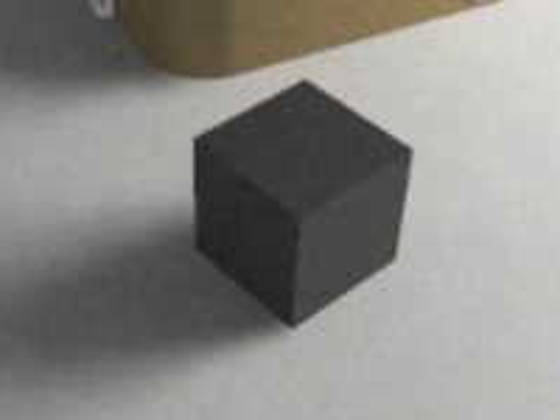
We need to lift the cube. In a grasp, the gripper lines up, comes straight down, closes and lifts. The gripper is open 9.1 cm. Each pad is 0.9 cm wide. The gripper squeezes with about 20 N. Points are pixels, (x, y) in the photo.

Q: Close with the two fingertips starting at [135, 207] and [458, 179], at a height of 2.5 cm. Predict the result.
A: It's held firmly, and lifts cleanly.
